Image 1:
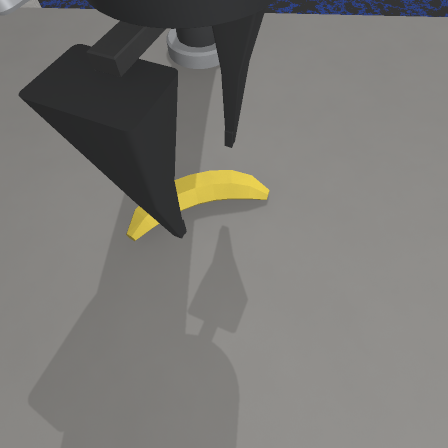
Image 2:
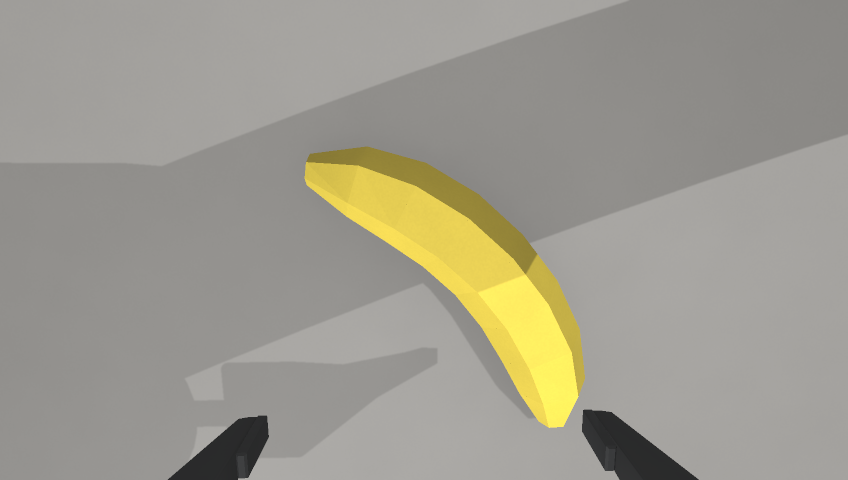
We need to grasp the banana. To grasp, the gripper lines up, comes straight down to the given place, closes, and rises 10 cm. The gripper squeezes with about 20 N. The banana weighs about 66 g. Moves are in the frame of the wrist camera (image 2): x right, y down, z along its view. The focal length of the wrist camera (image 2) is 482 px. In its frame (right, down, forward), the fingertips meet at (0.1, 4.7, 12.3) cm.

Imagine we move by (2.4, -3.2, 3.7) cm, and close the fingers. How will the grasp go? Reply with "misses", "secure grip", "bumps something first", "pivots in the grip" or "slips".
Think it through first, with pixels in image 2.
Open fingertips: (378, 285) and (618, 282)
Their height above the table: 2.3 cm
Way in: clear.
The fingers overlap it by 0.4 cm from their tips.
They meet a corner or a slope.
That's too steep for friction to hold.
Answer: slips

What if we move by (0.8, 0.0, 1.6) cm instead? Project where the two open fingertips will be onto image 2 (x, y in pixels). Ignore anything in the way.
(315, 404) and (592, 399)

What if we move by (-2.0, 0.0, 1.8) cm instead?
(220, 402) and (494, 397)

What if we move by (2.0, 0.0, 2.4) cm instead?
(359, 395) and (620, 390)

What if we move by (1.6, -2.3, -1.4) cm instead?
(318, 347) and (672, 341)
